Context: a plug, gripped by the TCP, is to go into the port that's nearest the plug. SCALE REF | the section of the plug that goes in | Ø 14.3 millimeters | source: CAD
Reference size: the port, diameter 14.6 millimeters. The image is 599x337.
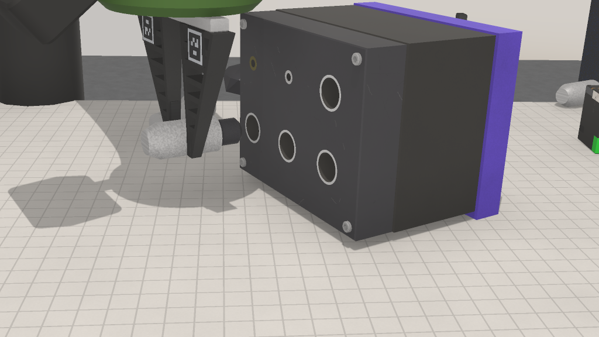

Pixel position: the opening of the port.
x=252, y=127

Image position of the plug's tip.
x=238, y=130

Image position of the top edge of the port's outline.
x=250, y=114

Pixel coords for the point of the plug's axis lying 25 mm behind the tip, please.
x=196, y=135

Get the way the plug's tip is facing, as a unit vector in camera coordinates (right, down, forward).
[0.86, -0.15, 0.48]

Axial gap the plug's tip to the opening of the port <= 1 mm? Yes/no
no

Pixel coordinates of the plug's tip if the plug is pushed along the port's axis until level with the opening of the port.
x=252, y=128

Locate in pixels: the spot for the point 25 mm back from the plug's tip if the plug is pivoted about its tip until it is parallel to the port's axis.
x=196, y=136

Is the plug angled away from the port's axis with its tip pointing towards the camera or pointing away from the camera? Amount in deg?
2° towards

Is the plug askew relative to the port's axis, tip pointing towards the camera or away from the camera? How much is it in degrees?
2° towards

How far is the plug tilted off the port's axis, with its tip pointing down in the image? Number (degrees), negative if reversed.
1
